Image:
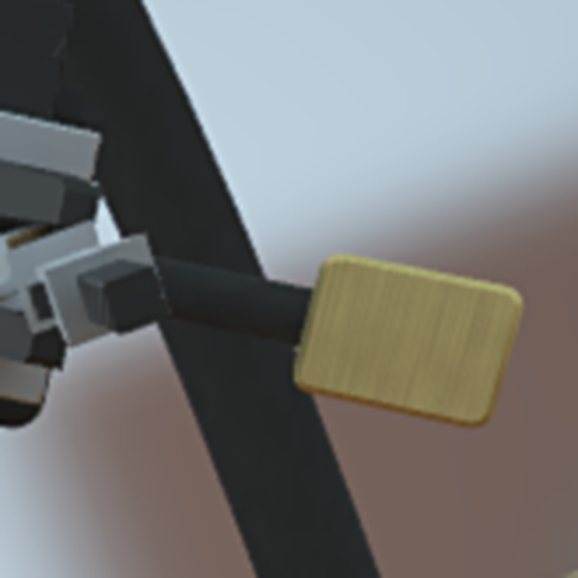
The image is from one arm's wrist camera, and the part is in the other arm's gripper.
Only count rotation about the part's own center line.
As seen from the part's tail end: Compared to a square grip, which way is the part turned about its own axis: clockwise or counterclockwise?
clockwise
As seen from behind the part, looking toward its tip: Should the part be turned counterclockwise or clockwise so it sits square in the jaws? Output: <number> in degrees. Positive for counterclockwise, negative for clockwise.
32
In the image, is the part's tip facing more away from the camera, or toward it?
toward
